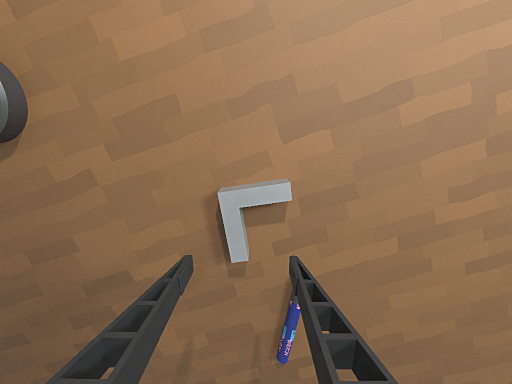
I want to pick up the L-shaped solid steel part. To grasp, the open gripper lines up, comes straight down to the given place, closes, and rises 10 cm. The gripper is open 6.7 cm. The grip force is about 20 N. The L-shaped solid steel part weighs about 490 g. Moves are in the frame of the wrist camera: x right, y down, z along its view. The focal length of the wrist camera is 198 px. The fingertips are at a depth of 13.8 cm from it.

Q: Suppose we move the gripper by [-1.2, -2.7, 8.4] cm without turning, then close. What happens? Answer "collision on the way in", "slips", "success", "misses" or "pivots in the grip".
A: success

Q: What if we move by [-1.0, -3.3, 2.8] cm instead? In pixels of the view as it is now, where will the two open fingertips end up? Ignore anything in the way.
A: [191, 212] and [271, 212]

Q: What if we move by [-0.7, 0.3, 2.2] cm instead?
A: [193, 257] and [275, 257]
